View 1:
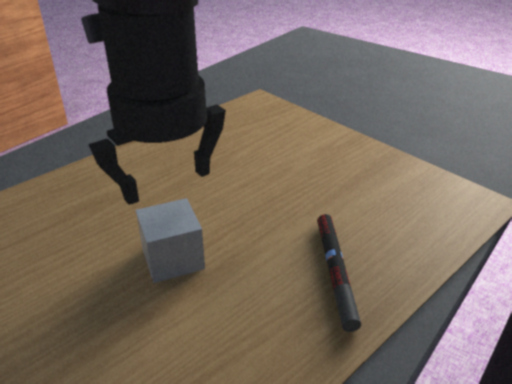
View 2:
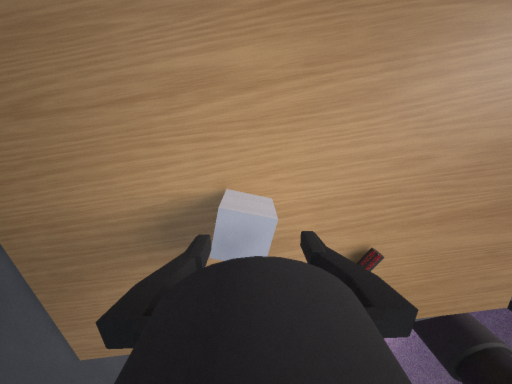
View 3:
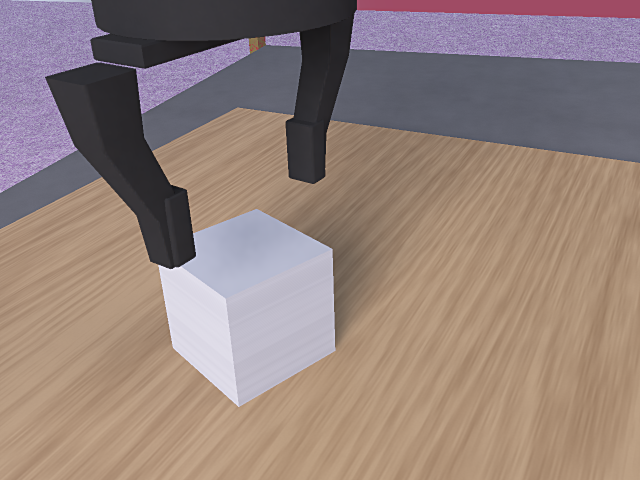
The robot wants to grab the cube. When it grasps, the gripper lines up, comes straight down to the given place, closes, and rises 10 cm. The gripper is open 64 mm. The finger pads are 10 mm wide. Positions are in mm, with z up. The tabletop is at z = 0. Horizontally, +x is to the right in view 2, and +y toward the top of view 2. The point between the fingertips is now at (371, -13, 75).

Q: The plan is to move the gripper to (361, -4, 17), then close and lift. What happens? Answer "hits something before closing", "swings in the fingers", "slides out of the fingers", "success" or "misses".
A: slides out of the fingers

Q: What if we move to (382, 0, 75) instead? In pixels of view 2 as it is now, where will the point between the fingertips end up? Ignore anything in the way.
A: (271, 223)

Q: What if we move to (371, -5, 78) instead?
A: (255, 232)

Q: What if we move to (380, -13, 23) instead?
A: (264, 210)
